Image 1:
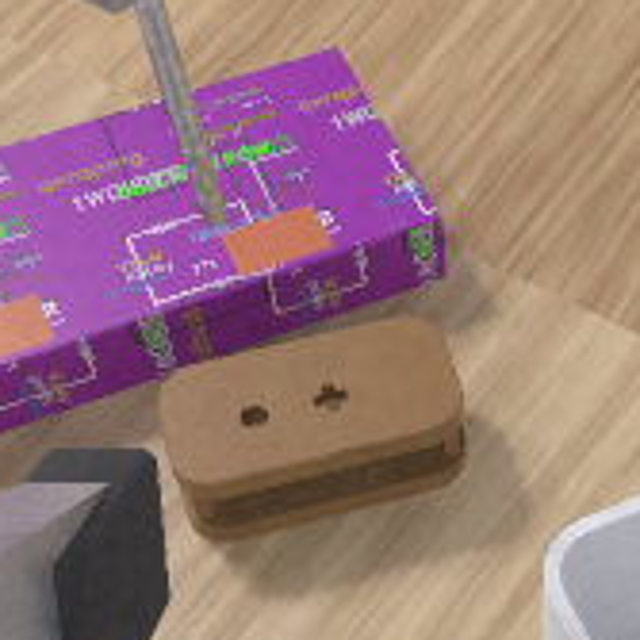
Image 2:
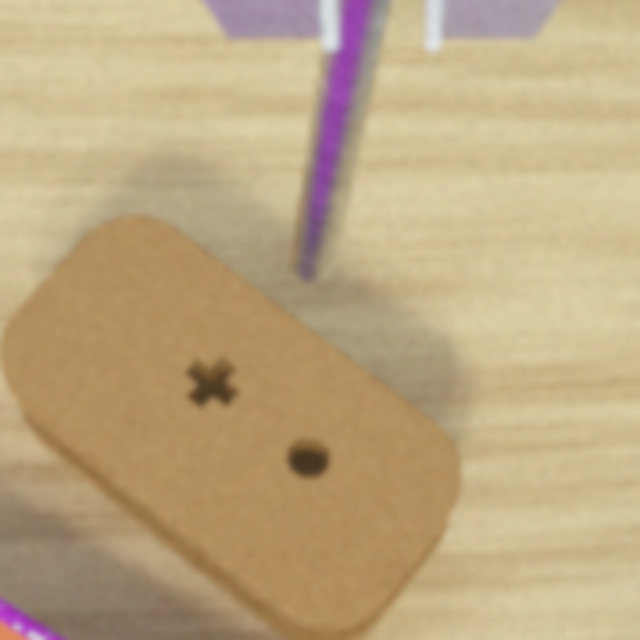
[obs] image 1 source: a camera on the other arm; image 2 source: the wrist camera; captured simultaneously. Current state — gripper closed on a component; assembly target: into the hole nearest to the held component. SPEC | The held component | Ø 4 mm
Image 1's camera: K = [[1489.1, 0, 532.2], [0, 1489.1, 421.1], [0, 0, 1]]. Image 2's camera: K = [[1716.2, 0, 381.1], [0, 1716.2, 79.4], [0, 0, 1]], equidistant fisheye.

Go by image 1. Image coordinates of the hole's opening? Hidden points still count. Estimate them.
(254, 416)
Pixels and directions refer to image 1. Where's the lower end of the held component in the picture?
(215, 216)
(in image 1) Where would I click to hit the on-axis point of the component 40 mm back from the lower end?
(151, 13)
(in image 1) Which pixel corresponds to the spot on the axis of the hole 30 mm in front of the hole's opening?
(227, 309)
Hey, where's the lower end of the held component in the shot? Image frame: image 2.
(313, 261)
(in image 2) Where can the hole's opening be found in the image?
(308, 456)
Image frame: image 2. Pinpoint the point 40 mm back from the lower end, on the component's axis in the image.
(355, 28)
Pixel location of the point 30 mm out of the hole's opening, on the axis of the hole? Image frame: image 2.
(310, 374)
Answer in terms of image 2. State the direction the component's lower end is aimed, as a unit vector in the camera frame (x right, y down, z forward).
[-0.10, 0.47, 0.88]
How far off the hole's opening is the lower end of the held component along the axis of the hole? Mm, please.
53.4 mm
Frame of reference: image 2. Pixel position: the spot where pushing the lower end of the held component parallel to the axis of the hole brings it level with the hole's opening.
(308, 436)
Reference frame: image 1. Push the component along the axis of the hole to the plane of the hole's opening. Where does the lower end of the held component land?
(264, 422)
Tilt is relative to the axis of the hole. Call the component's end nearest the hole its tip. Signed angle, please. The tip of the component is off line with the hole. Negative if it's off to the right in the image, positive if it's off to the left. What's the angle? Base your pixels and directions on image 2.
3°
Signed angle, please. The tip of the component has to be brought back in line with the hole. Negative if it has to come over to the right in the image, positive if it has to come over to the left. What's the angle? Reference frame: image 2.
-3°
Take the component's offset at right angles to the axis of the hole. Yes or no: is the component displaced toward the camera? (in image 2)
No
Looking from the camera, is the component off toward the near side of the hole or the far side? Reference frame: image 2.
Far side
